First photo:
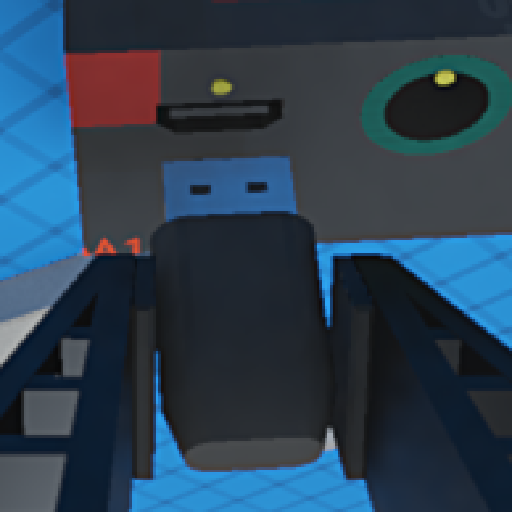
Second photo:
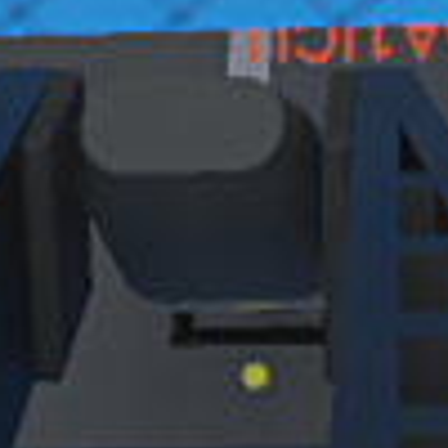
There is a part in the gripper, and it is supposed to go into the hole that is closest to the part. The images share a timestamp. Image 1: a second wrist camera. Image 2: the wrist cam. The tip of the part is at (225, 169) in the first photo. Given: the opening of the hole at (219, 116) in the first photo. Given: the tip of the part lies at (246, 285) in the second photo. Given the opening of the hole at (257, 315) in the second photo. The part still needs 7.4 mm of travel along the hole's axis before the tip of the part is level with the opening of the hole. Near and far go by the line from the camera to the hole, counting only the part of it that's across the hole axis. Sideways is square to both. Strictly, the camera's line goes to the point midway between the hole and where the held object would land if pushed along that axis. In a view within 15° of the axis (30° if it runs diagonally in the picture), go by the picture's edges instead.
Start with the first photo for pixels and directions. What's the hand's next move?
It's lined up and straight, so guide it straight in.
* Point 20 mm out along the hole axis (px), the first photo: (234, 262)
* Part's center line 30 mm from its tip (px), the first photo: (249, 408)
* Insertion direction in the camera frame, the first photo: [-0.07, -0.85, 0.52]
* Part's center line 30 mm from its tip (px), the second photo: (193, 151)
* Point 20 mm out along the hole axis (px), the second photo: (226, 237)
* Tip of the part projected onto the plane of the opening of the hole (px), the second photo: (257, 312)
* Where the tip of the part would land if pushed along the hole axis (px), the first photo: (219, 118)
